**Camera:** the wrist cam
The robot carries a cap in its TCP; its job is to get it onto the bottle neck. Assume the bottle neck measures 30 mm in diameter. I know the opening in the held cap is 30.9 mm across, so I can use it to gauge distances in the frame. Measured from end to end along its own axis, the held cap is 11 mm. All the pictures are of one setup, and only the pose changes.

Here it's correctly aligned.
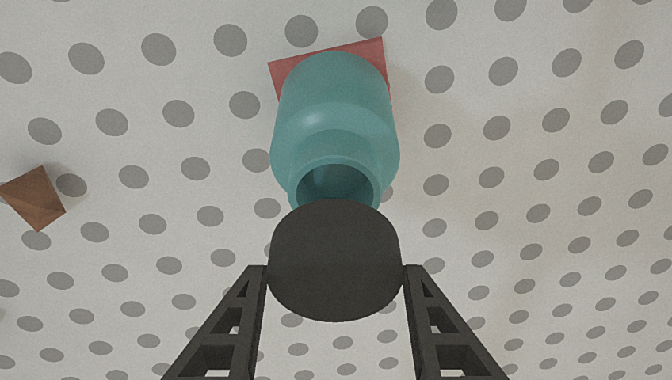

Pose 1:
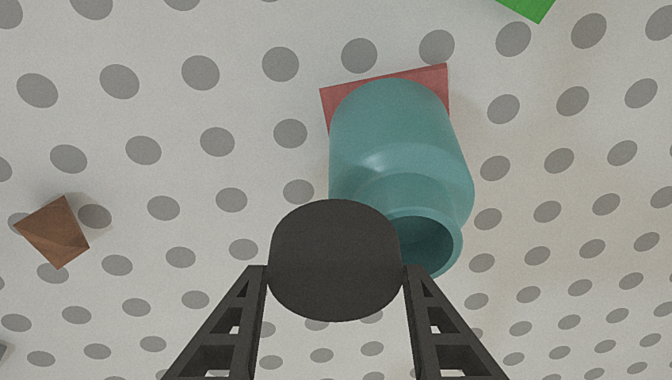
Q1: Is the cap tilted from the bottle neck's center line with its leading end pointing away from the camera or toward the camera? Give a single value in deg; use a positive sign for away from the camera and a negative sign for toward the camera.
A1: 0
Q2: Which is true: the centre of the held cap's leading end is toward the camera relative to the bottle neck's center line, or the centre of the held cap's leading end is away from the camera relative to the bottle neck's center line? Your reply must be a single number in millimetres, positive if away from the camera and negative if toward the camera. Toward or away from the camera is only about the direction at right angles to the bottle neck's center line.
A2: -2.8
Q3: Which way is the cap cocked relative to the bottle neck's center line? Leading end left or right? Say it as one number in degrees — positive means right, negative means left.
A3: 0

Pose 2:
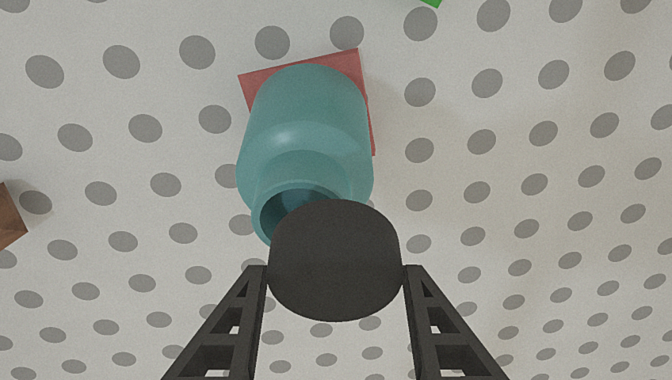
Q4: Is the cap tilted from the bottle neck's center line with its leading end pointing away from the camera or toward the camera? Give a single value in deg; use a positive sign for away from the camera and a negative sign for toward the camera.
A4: 0
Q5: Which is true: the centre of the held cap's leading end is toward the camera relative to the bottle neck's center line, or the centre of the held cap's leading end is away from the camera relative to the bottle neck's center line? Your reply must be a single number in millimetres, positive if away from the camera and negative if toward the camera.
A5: -0.6
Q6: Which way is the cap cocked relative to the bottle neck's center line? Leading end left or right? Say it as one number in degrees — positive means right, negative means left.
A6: 0

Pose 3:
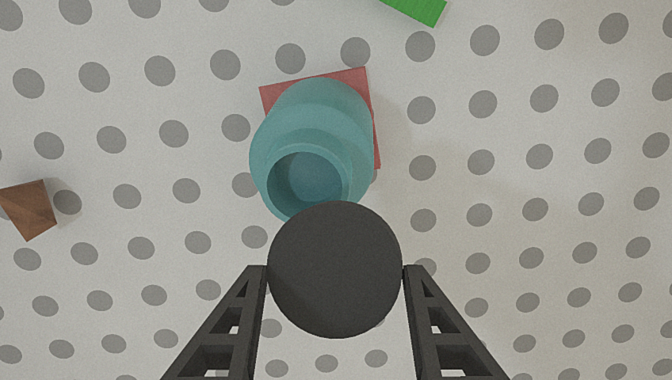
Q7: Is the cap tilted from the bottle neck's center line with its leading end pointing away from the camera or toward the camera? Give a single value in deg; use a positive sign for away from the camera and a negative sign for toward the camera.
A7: 20
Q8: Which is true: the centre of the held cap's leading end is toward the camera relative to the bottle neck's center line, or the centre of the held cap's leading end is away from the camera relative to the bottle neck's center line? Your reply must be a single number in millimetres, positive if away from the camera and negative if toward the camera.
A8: 8.4
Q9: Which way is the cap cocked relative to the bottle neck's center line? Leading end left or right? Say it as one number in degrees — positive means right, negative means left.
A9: 9

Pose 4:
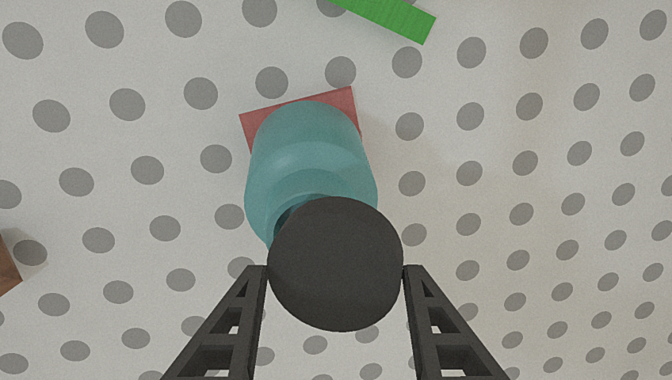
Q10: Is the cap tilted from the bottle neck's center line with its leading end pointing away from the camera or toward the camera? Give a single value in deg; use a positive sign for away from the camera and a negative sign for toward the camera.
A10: 7
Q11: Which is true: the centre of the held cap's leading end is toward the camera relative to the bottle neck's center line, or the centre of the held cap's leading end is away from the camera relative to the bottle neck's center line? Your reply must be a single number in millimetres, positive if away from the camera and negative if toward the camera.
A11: -1.0
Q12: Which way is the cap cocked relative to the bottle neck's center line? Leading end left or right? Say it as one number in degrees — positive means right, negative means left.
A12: 14

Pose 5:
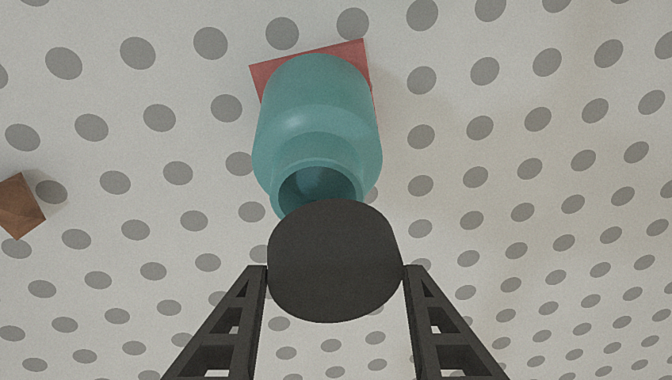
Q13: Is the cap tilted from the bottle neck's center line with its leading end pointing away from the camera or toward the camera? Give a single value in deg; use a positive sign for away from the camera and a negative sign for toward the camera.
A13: 1
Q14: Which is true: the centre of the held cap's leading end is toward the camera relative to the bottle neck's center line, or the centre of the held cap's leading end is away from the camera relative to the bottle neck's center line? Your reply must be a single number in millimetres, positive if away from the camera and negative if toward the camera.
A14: 0.0
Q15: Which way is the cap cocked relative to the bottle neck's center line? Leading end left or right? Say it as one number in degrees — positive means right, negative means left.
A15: -5

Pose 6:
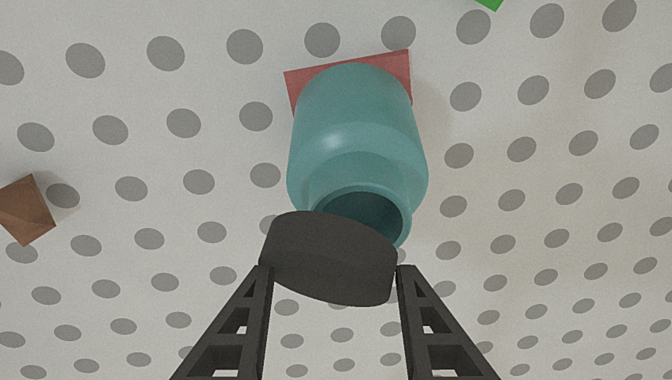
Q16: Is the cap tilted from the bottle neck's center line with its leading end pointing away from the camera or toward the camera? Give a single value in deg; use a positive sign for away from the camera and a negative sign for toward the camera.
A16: -23
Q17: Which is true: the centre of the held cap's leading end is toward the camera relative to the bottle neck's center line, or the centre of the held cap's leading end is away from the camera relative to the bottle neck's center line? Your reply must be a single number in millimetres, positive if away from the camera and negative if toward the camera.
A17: -1.2
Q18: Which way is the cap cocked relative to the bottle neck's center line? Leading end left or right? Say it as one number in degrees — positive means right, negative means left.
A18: 15

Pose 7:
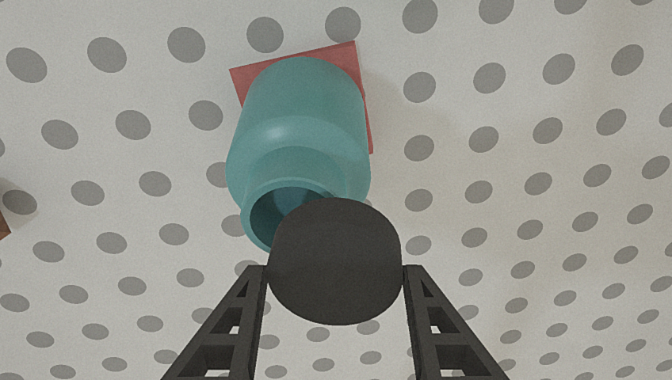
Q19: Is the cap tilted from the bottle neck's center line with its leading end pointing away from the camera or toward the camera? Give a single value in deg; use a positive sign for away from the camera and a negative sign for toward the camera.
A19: 4
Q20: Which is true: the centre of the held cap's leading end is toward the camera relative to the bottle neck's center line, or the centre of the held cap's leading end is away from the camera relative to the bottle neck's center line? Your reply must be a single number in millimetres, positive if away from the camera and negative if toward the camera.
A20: 5.2
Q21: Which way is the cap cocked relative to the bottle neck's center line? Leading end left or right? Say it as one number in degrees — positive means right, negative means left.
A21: 4
